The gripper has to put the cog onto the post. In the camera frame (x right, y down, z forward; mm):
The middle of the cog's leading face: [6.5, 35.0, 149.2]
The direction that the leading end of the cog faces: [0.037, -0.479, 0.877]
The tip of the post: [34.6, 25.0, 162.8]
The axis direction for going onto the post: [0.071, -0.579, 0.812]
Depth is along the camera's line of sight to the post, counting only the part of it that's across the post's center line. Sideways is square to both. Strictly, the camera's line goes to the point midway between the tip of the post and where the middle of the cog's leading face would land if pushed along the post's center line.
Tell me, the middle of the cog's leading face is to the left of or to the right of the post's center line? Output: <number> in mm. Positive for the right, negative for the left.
-27
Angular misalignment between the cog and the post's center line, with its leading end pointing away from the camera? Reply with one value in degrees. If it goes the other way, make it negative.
+7
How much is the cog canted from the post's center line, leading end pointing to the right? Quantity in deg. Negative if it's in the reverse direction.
-3
